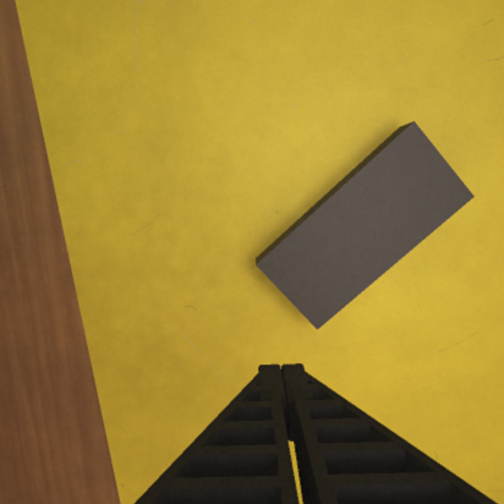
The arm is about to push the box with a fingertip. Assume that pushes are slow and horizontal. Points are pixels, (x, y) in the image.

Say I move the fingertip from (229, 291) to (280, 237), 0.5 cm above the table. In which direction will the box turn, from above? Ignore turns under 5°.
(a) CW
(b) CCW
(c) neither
a
